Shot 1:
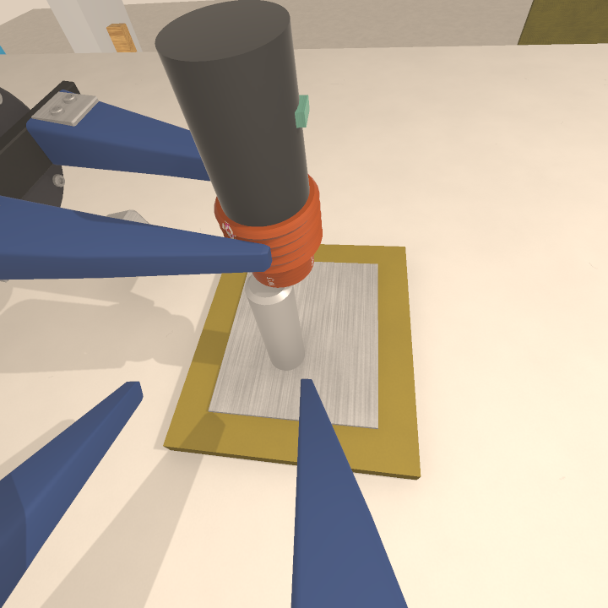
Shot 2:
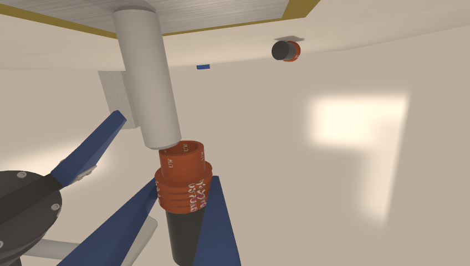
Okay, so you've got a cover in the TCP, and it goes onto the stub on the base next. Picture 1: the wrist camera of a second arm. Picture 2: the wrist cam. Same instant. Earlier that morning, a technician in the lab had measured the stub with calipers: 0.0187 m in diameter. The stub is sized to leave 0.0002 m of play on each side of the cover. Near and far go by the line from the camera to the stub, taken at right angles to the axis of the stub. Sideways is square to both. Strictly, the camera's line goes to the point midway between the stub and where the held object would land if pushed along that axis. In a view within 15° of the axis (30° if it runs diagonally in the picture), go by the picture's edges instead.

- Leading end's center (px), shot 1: (282, 261)
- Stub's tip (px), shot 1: (267, 281)
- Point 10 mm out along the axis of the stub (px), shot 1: (263, 264)
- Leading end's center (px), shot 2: (181, 147)
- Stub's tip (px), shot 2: (164, 144)
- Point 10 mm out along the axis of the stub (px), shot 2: (168, 161)
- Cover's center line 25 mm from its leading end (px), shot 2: (186, 186)
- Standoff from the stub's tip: 4.1 mm
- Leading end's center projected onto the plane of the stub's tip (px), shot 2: (180, 140)
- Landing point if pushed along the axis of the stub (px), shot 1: (283, 268)

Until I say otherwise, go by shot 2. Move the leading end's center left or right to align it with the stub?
Left

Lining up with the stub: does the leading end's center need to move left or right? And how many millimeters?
8.5 mm left

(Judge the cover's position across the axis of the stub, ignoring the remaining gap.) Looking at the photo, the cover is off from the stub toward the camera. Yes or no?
No

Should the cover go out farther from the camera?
No

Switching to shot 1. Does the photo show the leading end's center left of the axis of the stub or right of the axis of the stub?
Right
